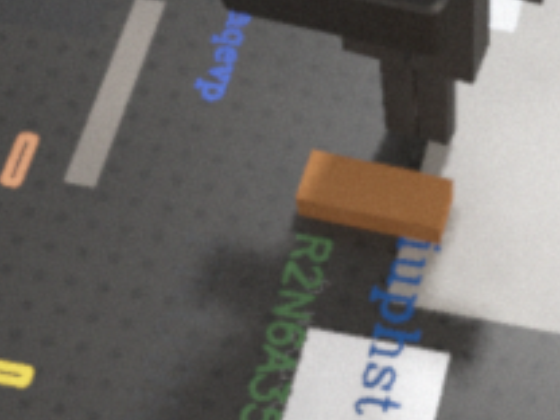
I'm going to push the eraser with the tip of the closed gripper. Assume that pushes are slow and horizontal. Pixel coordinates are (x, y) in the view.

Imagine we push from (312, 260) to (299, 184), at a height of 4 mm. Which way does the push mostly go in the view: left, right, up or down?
up

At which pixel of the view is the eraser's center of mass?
(376, 197)

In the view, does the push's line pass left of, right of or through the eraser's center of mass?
Left of it

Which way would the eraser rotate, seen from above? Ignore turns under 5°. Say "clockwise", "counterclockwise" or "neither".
clockwise
